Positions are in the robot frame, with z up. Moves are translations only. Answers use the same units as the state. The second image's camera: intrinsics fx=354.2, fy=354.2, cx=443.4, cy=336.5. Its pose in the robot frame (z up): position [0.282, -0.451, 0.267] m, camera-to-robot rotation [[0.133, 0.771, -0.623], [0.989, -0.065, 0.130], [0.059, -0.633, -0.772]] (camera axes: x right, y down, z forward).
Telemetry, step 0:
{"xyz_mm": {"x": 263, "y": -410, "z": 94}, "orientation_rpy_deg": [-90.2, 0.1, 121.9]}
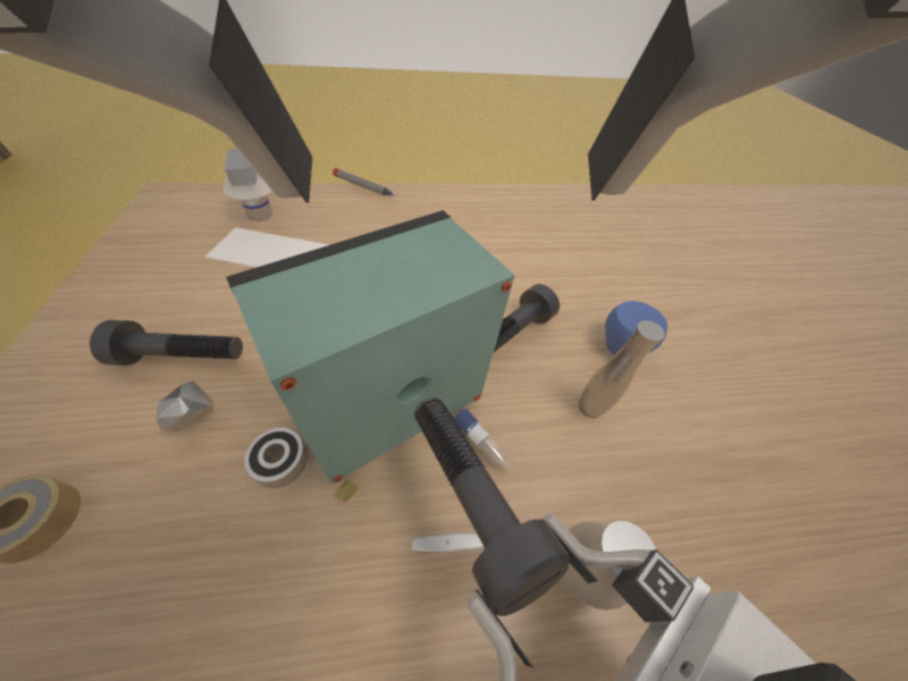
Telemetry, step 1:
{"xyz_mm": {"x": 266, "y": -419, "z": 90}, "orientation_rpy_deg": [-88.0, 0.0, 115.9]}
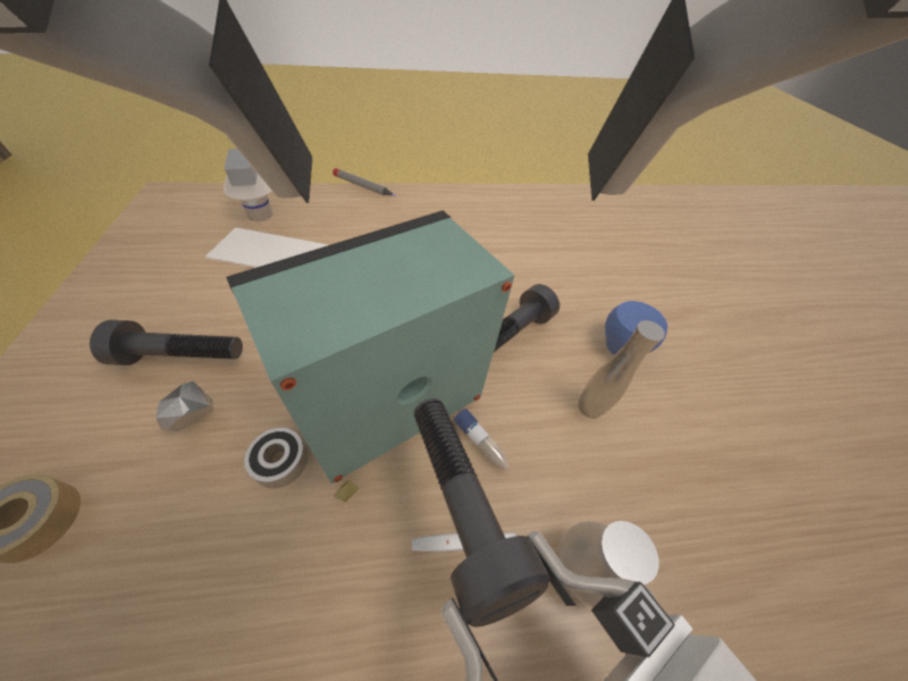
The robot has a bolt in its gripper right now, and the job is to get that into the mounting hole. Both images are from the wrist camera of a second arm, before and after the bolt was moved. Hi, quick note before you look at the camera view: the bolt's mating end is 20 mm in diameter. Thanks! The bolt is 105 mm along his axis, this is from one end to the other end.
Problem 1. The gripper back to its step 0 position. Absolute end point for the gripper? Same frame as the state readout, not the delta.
{"x": 263, "y": -410, "z": 94}
